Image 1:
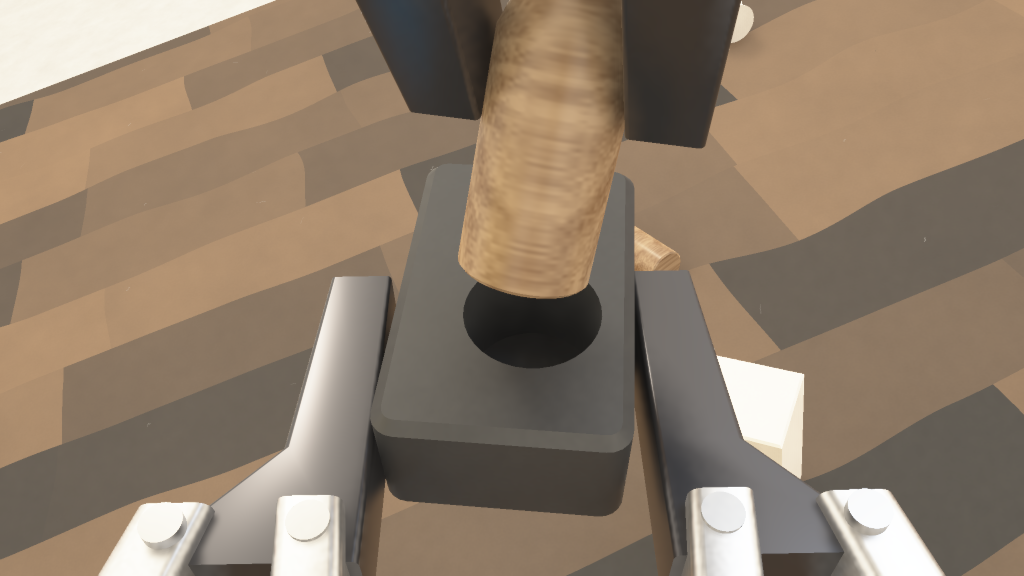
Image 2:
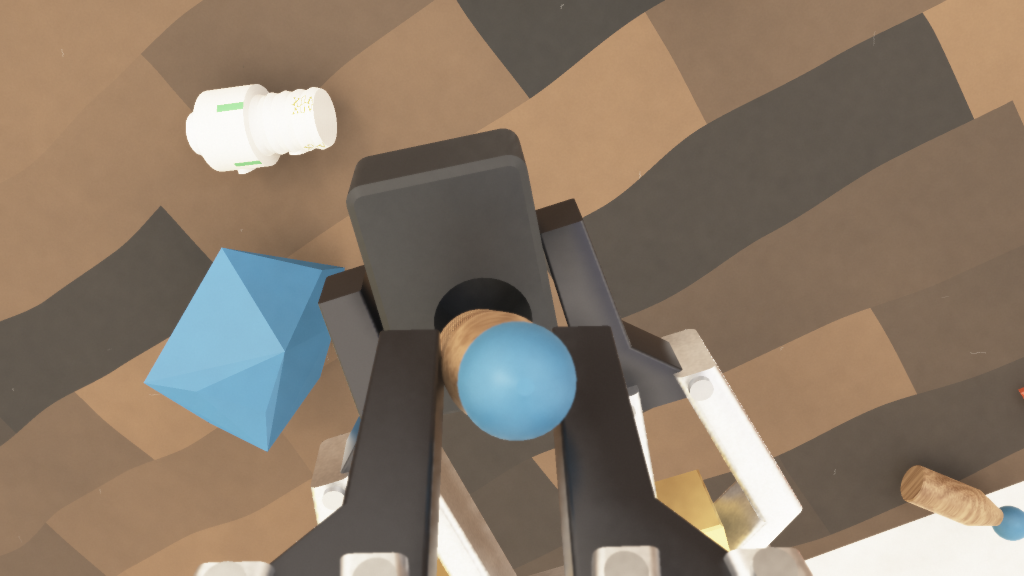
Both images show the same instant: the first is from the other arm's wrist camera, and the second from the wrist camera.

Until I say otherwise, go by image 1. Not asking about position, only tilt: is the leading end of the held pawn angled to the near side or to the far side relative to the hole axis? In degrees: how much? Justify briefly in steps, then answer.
If it were straight, the held pawn would be seen about 42° from end-on
It's seen about 68° from end-on
Its back end leans 68 - 42 = 26° to the far side, so its leading end points to the near side
So: 26° to the near side
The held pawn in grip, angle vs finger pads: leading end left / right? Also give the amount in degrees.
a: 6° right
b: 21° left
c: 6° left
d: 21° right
c
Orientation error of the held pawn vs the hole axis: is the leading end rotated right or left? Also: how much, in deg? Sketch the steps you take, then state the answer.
Leading end at x=522, y=271
20 mm back along its center line: x=557, y=98
If it were straight, that would be at x=521, y=132
The difference has a component of 36.9 px right
At about 9.89 px/mm, that's 36.9 / 9.89 = 3.7 mm
Its back end leans asin(3.7 / 20) = 11° that way, so its leading end points left
So: 11° left
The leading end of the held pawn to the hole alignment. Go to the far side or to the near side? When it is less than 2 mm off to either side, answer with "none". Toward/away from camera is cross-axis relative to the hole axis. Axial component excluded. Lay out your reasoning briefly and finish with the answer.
Image 1: leading end at x=522, y=271, hole at x=532, y=311
Image 2: leading end at x=481, y=355, hole at x=483, y=322
Let g be the gap along the axis, d the offset away from image 1's camera, and s the offset to the right in image 1
s ≈ -1.1 mm
In image 1 it looks 4.7 mm out along the axis: 0.64 g + 0.77 d + 0.01 s = 4.7
In image 2 it looks 5.4 mm out along the axis: 0.48 g - 0.86 d - 0.19 s = 5.4
Solving: g = 8.7 mm, d = -1.2 mm
So: none
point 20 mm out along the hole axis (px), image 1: x=532, y=190
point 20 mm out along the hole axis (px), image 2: x=488, y=385
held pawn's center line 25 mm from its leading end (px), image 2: x=498, y=367
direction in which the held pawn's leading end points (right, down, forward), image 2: [-0.13, 0.01, 0.99]
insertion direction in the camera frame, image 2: [-0.07, -0.44, 0.89]
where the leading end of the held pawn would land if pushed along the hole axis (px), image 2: x=479, y=329
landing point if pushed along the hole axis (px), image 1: x=523, y=319
